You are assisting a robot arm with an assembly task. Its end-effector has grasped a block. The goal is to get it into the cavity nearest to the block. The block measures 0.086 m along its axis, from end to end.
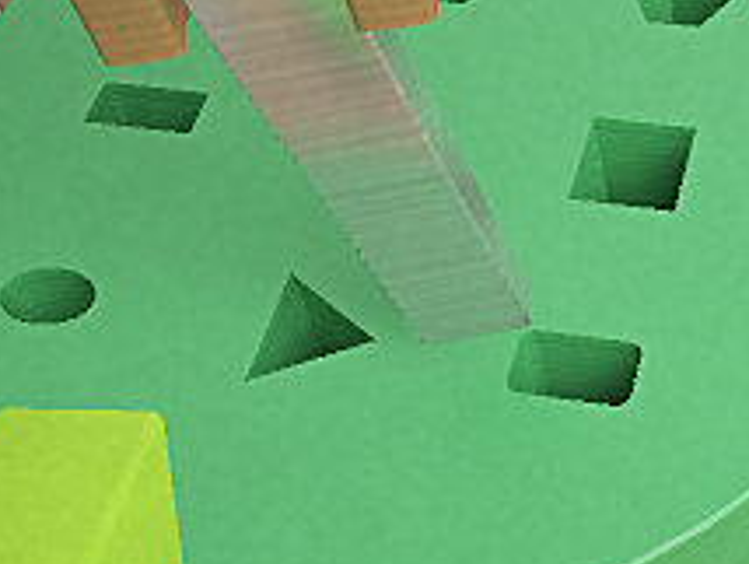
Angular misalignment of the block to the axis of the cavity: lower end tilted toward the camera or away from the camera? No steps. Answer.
Away

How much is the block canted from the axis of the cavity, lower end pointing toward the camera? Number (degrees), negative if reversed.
-8.3

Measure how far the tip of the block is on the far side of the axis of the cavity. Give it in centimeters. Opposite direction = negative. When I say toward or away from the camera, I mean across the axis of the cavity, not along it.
0.58

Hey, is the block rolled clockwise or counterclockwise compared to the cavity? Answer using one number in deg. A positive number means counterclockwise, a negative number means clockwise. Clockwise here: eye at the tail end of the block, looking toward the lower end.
18.1

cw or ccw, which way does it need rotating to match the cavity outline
cw

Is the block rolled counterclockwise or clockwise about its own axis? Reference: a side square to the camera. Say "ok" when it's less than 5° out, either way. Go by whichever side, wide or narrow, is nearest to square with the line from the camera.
Clockwise

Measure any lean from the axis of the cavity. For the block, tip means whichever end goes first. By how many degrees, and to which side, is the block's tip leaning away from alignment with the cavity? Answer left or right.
6.5 degrees, right

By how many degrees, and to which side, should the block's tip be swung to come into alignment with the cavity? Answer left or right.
6.5 degrees, left

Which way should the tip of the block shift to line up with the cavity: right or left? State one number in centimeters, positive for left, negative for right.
-1.09

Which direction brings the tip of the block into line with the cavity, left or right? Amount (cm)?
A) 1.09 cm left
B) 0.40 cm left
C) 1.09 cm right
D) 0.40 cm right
C
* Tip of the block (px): x=475, y=310
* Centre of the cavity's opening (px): x=574, y=367
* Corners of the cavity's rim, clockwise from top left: x=522, y=327, x=645, y=344, x=628, y=408, x=503, y=390
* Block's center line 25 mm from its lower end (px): x=423, y=225
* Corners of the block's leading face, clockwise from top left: x=419, y=295, x=527, y=275, x=532, y=326, x=422, y=346
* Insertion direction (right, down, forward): [0.05, 0.61, 0.79]
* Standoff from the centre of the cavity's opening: 1.08 cm
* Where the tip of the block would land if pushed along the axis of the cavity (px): x=488, y=354
